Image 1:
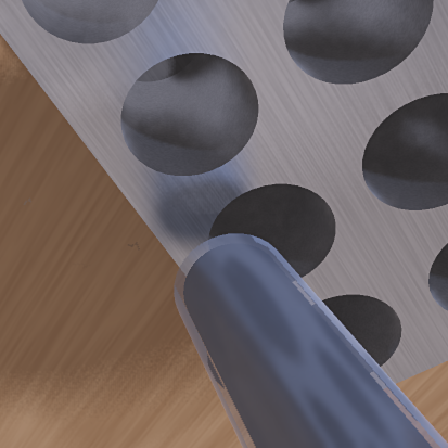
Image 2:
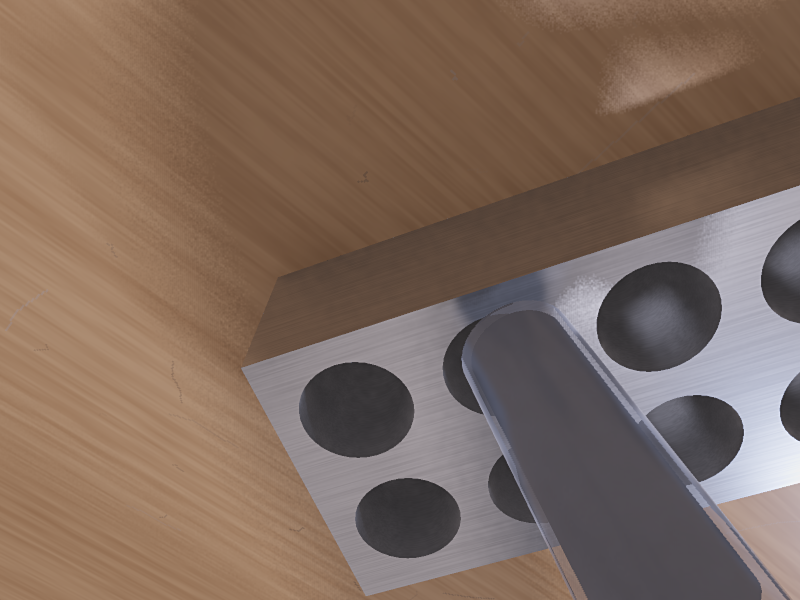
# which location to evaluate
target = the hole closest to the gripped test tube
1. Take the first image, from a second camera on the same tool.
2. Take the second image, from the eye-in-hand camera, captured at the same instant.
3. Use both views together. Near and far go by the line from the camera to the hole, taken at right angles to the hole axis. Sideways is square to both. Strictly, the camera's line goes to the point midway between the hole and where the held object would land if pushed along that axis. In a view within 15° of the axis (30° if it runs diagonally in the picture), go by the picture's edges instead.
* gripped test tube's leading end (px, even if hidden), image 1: [230, 285]
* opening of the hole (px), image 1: [271, 237]
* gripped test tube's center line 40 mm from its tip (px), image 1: [308, 405]
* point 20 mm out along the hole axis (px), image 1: [302, 297]
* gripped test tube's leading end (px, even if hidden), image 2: [515, 347]
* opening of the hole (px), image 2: [502, 366]
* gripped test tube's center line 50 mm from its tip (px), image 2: [637, 541]
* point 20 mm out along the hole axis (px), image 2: [516, 417]
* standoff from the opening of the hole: 13 mm
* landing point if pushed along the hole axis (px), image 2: [506, 319]
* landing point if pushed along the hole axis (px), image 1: [215, 248]

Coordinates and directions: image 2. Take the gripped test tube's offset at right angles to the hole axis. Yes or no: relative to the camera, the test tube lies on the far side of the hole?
No

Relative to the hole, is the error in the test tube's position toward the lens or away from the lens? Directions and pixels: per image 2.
Toward the lens

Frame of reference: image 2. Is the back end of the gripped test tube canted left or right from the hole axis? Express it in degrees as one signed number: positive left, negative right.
-10

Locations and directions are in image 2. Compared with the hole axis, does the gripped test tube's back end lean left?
no

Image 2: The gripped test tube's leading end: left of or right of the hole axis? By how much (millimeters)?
right, 4 mm

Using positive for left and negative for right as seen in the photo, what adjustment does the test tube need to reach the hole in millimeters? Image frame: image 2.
+4 mm

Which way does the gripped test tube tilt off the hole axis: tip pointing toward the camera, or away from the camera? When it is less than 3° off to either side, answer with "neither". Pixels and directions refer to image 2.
toward

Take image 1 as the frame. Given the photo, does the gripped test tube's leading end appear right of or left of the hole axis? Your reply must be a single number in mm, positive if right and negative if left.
-12

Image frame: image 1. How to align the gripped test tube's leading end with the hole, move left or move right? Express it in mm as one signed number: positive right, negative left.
12
